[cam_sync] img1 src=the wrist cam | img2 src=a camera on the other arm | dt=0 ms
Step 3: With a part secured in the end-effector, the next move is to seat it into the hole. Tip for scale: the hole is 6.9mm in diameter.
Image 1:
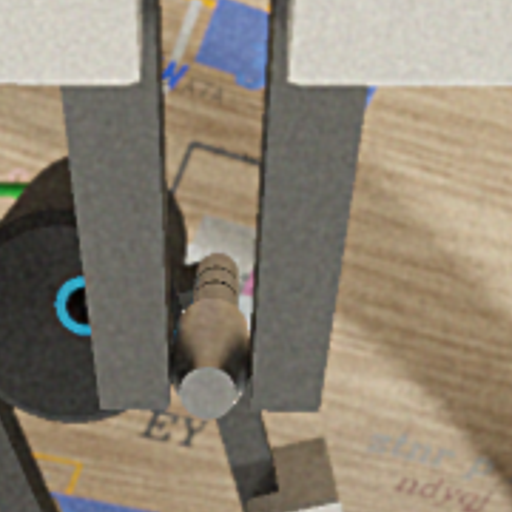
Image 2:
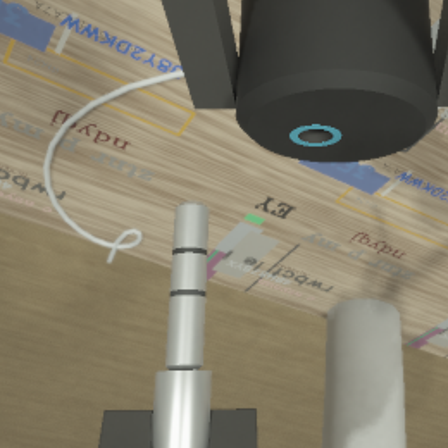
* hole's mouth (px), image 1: (85, 306)
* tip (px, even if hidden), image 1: (218, 271)
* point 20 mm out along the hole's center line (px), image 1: (71, 347)
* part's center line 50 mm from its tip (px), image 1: (207, 392)
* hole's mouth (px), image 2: (315, 136)
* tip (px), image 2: (192, 204)
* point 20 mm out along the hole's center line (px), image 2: (315, 237)
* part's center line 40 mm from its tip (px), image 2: (180, 435)
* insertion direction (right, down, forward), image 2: [-0.01, -0.92, 0.39]
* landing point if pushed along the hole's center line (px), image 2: (197, 145)
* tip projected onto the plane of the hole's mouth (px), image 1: (217, 250)

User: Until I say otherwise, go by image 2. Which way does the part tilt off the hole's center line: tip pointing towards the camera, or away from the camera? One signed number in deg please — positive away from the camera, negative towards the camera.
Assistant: -1

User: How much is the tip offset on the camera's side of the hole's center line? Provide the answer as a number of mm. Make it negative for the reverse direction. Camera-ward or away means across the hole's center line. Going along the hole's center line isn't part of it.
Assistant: -6.8

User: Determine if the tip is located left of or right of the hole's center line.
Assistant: left

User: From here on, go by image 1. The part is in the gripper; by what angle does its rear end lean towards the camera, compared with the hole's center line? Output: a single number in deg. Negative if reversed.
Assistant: 0
